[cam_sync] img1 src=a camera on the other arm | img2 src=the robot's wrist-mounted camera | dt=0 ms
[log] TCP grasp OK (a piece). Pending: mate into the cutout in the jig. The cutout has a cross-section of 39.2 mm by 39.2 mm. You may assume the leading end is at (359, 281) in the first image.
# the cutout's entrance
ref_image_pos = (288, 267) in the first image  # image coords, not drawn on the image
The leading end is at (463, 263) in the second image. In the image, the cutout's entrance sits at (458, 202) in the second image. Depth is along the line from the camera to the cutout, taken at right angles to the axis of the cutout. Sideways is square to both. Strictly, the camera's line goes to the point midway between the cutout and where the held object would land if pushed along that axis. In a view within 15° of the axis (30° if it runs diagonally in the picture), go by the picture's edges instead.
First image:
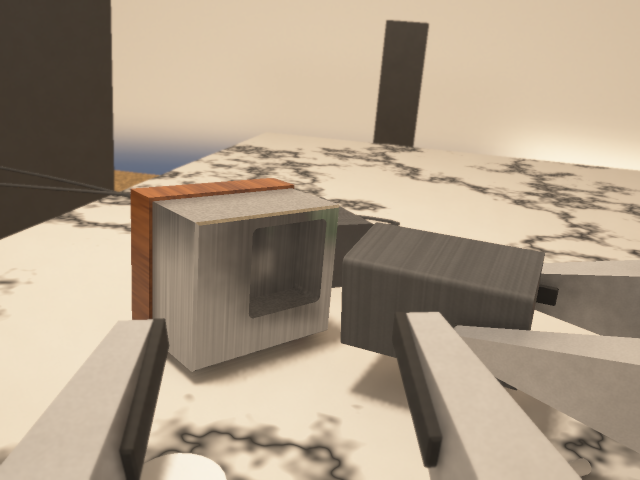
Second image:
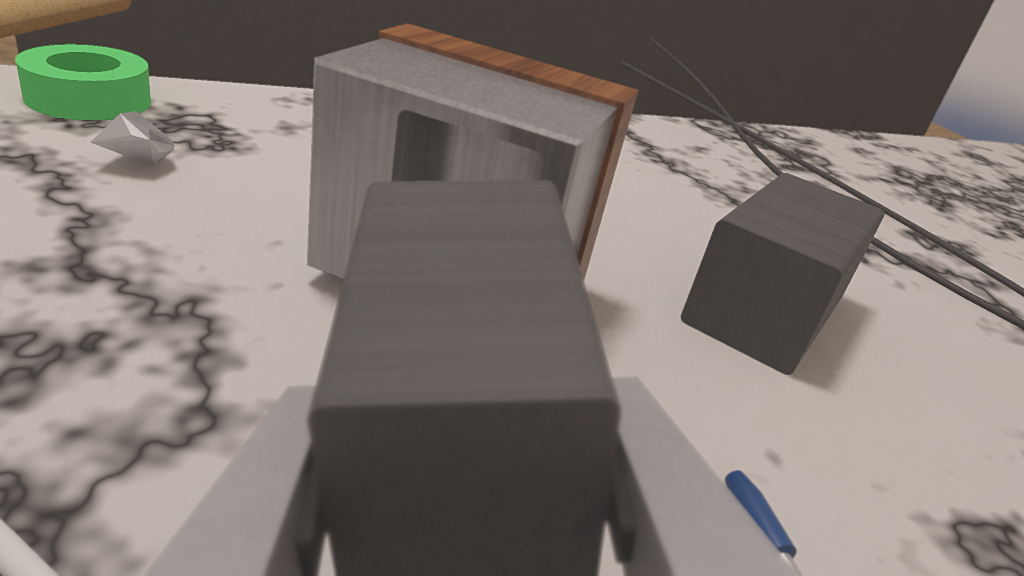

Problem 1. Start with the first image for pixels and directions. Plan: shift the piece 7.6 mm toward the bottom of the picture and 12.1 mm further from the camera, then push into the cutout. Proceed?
Not yet. That move goes the wrong way. Swing the piece's tail end 12 degrees toward the bottom of the picture and 22 degrees nearer to the camera, pivoting on its leading end. Roll it 10 degrees clockwise, as seen from its tail end. Shift the piece 7.6 mm toward the bottom of the picture and 12.1 mm nearer to the camera. Then guide it straight in.
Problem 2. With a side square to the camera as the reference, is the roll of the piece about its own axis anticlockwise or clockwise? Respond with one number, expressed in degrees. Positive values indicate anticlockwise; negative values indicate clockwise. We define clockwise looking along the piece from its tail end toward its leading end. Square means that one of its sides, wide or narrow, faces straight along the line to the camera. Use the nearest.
+31
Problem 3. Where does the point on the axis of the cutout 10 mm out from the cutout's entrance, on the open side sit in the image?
(303, 274)
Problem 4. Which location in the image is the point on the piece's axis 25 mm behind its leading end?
(419, 294)
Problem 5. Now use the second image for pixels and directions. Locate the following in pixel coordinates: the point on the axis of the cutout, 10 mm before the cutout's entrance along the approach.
(441, 216)
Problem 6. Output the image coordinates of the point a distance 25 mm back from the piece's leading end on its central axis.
(465, 330)
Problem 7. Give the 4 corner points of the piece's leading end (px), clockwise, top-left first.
(365, 181), (557, 180), (548, 334), (380, 337)
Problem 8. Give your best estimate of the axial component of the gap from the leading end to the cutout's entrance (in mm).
28.6
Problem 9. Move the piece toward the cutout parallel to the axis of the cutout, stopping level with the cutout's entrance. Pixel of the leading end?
(510, 217)
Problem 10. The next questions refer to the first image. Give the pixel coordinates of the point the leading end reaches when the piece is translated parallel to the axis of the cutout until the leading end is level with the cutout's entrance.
(314, 260)
